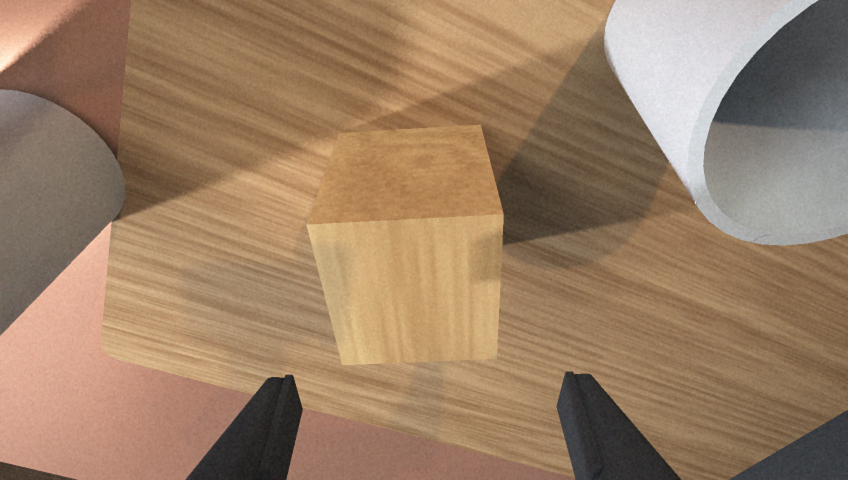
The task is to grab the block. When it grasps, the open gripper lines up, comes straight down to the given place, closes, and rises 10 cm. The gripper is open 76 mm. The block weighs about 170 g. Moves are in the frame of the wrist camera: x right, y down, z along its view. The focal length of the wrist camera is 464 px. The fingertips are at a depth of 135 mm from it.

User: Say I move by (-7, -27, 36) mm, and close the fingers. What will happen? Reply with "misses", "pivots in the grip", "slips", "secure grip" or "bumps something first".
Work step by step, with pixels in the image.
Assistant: Open fingertips: (307, 287) and (513, 284)
Their height above the table: 62 mm
Way in: clear.
The fingers overlap it by 9 mm from their tips.
Width at the pads: 61 mm
Once gripped, the pads press on it head-on.
Weight: about 170 g
Center of mass: (414, 240), 3 mm horizontally from the middle of where it's gripped
The pads can hold that.
Answer: secure grip

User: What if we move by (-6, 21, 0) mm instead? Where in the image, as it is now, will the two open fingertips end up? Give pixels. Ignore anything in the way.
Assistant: (279, 462) and (540, 459)

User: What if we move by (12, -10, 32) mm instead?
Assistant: (355, 334) and (566, 331)
